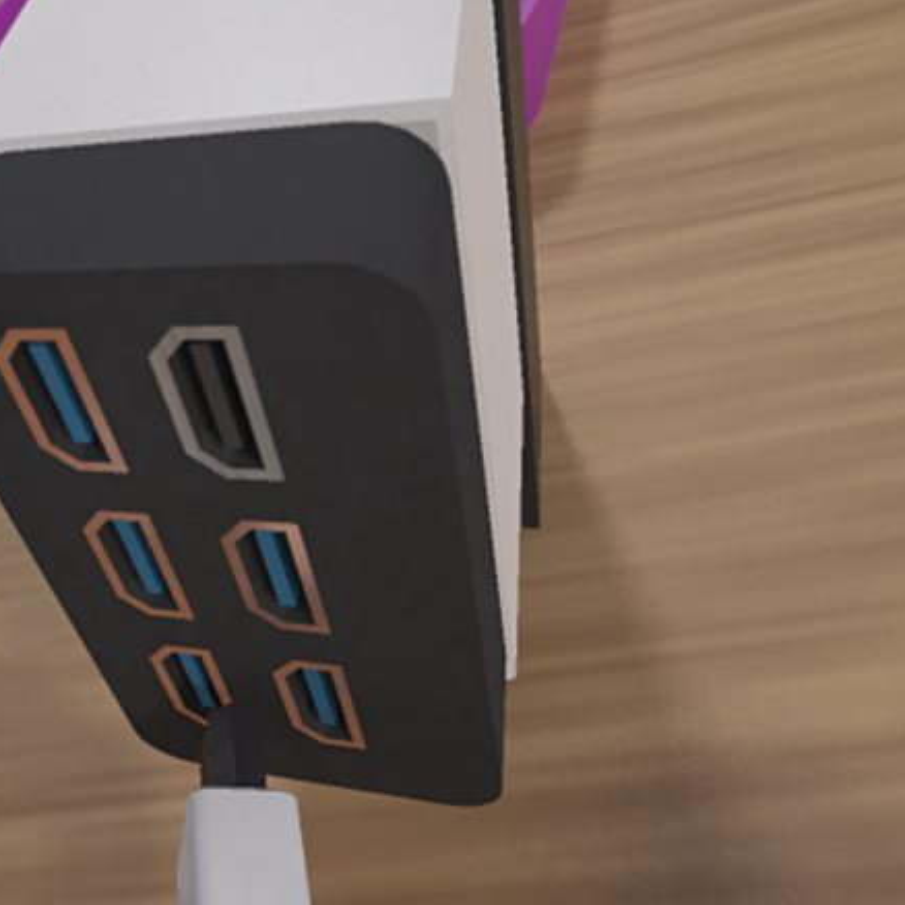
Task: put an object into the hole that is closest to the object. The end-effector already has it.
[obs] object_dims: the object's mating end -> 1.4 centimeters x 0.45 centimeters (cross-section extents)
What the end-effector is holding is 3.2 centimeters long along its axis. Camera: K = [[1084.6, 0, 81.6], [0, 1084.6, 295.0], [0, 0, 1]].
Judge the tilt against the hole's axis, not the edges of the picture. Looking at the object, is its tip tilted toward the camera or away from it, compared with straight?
away
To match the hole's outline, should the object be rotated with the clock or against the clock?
against
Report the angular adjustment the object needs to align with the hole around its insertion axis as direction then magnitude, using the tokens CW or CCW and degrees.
CCW 18
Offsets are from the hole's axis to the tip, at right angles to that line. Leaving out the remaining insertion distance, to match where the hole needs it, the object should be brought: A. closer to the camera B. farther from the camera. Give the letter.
A
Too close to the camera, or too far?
Too far.
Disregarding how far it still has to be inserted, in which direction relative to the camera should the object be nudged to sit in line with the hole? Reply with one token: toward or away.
toward
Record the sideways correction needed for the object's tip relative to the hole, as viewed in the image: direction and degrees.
Right, 15°
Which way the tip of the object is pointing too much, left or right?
It points too much to the left.
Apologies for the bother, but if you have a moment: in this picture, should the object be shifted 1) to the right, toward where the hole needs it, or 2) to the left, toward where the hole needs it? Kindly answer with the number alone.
2
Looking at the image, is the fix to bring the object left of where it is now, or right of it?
The fix is to bring it left.
